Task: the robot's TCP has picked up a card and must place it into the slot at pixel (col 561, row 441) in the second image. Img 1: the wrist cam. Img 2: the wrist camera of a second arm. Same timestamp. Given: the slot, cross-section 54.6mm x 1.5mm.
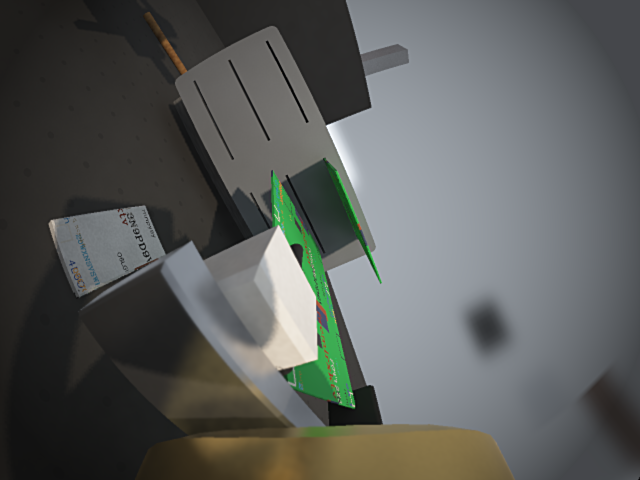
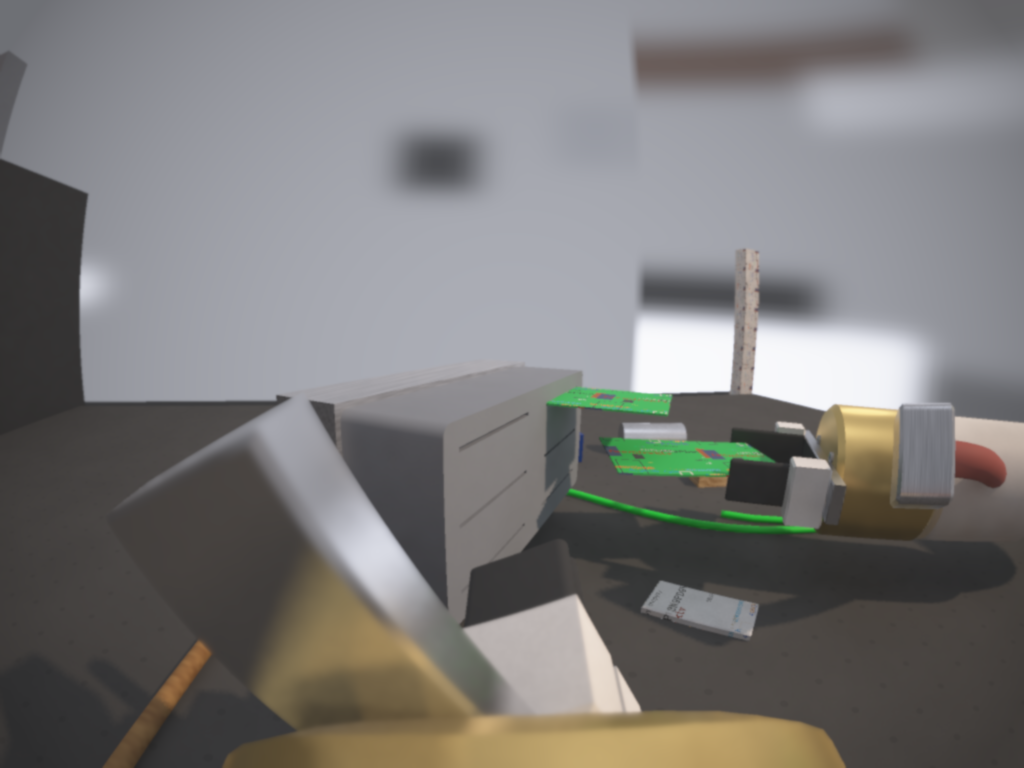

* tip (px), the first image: (297, 213)
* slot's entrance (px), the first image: (306, 216)
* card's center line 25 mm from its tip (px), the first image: (304, 249)
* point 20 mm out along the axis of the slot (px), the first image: (307, 228)
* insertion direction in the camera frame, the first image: [-0.03, -0.38, 0.92]
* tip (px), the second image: (607, 453)
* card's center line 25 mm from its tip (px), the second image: (658, 455)
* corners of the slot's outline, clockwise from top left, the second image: (544, 454), (574, 428), (574, 431), (544, 457)
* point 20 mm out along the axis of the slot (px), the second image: (600, 446)
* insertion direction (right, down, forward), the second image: [-0.92, -0.08, 0.37]
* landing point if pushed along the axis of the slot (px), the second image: (555, 447)
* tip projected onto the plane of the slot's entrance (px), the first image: (298, 200)

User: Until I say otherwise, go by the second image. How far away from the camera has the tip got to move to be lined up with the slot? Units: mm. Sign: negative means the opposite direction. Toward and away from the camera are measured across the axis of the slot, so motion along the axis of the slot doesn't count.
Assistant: +10.1

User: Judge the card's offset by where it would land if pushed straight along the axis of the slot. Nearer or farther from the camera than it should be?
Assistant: nearer

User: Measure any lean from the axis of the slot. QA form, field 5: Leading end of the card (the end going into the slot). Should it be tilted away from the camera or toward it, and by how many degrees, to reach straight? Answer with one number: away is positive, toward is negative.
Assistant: 20°

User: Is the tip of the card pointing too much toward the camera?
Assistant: Yes

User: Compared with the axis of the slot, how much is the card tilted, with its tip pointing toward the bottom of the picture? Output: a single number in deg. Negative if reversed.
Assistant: +4

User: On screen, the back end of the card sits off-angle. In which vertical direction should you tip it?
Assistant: Down
